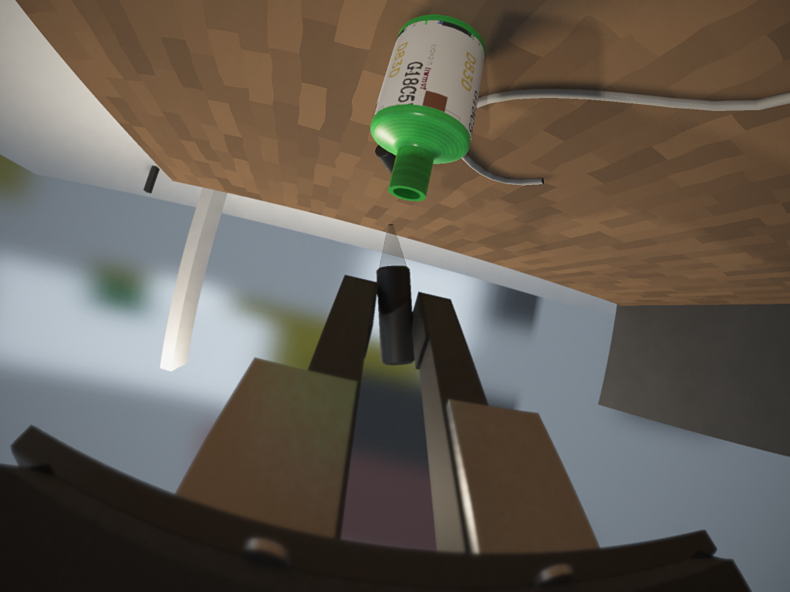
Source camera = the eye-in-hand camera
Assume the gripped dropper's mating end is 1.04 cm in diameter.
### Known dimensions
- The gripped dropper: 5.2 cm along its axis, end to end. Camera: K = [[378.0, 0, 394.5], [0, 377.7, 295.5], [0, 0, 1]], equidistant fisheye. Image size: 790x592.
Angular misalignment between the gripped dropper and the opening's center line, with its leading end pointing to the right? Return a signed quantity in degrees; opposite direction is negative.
-16

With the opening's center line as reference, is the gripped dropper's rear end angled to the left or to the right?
right

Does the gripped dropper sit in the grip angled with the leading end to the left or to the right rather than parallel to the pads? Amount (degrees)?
left, 16 degrees

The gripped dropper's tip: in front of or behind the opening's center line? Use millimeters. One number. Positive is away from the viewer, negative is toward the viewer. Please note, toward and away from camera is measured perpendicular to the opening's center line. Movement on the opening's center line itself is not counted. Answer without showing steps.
1
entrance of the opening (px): (406, 193)
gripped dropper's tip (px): (390, 224)
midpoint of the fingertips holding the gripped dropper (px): (395, 300)
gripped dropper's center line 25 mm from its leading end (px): (394, 290)
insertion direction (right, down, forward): [0.21, -0.97, 0.08]
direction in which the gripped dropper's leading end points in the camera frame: [-0.05, -1.00, 0.05]
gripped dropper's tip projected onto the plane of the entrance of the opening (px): (398, 193)
